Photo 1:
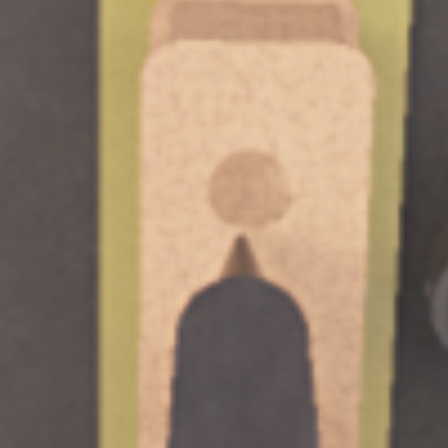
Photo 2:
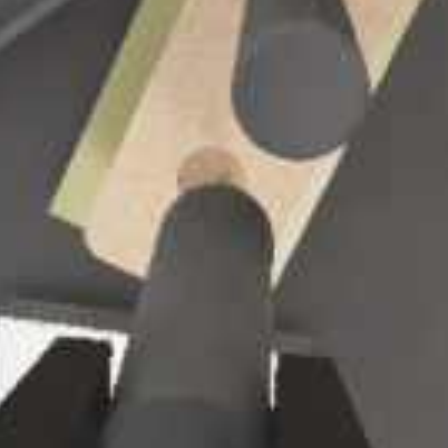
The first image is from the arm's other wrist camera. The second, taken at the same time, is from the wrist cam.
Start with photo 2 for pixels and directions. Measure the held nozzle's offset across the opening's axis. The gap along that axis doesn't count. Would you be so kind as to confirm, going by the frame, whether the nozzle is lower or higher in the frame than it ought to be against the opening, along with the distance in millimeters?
Higher, 3 mm
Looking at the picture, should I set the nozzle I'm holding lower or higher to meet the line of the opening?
lower
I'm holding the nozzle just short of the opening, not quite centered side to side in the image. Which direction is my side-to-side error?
Rightward.
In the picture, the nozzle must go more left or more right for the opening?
More left
